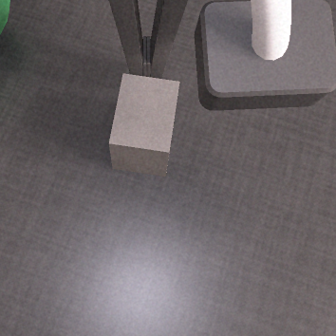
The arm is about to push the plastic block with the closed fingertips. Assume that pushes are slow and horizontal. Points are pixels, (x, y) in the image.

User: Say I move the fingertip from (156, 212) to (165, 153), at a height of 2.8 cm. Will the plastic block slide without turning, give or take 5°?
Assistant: No

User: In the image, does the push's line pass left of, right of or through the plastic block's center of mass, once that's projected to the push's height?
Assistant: Right of it

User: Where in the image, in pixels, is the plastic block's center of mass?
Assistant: (145, 126)

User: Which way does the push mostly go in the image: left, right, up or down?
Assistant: up
